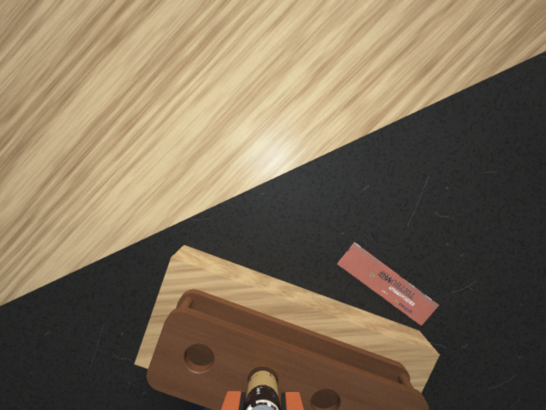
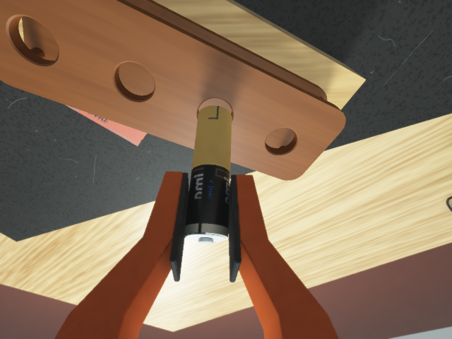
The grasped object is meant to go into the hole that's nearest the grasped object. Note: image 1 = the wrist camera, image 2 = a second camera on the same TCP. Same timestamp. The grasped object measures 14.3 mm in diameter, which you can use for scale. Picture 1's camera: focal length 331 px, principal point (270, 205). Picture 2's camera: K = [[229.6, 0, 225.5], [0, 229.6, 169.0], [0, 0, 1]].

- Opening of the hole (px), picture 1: (262, 381)
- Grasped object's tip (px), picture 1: (262, 386)
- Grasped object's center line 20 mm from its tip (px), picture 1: (262, 398)
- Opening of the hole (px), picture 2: (215, 115)
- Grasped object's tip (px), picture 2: (215, 116)
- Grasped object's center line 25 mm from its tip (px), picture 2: (211, 169)
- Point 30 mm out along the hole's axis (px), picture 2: (214, 157)
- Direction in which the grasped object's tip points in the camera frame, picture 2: [0.04, -0.89, 0.45]
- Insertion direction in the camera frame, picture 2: [-0.02, -0.65, 0.76]
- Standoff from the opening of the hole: 2.6 mm
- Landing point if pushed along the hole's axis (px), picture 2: (215, 113)
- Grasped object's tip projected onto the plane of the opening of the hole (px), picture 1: (262, 382)
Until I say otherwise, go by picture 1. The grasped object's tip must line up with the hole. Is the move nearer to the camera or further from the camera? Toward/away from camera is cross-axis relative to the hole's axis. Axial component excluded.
Nearer
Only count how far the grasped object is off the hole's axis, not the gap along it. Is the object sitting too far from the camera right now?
Yes
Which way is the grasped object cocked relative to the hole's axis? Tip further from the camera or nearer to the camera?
Further
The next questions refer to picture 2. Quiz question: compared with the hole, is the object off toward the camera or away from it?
Toward it
